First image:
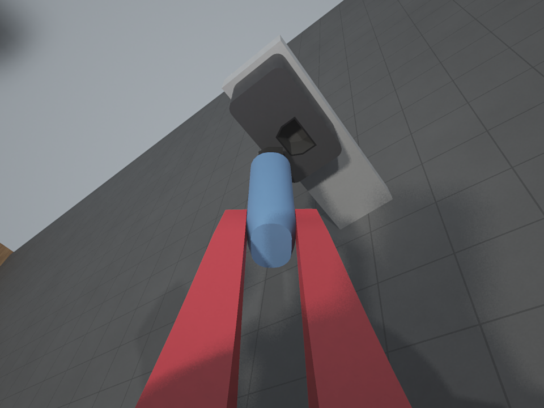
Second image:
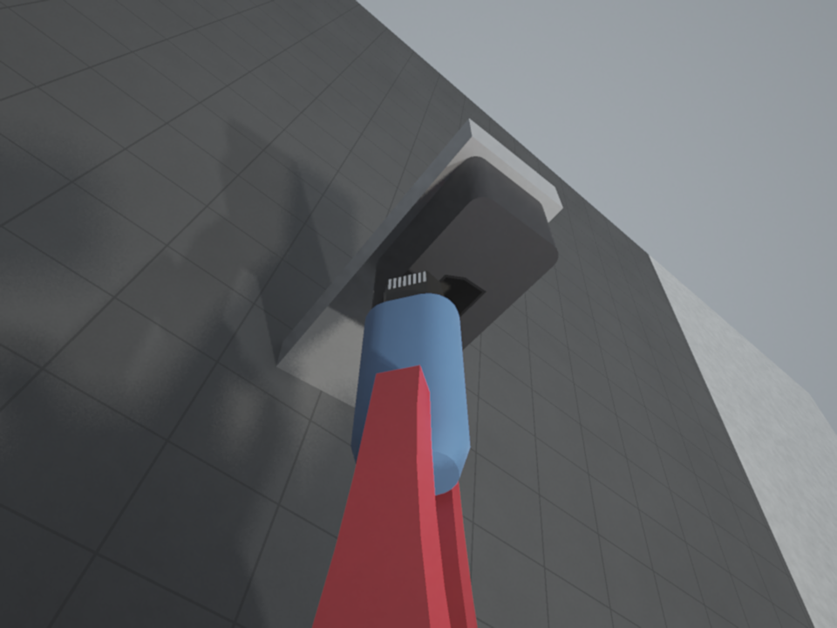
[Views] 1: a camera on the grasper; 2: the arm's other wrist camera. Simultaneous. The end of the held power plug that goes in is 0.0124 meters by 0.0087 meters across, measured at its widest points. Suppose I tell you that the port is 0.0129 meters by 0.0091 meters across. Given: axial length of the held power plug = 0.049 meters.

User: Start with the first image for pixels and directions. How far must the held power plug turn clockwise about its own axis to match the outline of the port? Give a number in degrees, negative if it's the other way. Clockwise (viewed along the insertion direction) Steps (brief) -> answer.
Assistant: Across its tip, its midline runs from (258, 162) to (282, 161)
Matched to the port, that would run from (261, 168) to (280, 155)
So it's rolled about 37° clockwise
Answer: -37
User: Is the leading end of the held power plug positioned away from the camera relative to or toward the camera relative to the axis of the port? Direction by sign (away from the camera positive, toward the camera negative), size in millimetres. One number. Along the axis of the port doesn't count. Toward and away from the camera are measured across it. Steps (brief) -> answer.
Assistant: The first image: tip at (270, 162), port at (294, 139)
The second image: tip at (412, 290), port at (449, 300)
Let g be the gap along the axis, d the offset away from the first image's camera, and s the offset to the right in the first image
s ≈ -9.4 mm
In the first image it looks 7.0 mm out along the axis: 0.41 g + 0.91 d + 0.07 s = 7.0
In the second image it looks -2.5 mm out along the axis: 0.59 g + 0.2 d + 0.79 s = -2.5
Solving: g = 6.5 mm, d = 5.5 mm
Answer: 5.5
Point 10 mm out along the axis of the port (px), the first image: (296, 150)
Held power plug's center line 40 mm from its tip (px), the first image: (271, 226)
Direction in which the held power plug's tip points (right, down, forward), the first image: [-0.01, -0.55, 0.83]
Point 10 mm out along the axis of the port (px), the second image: (450, 327)
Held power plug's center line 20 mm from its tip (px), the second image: (411, 351)
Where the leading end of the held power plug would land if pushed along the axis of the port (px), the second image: (413, 274)
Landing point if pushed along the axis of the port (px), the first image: (270, 154)
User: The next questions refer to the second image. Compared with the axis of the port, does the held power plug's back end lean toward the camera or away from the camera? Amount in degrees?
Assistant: 0°
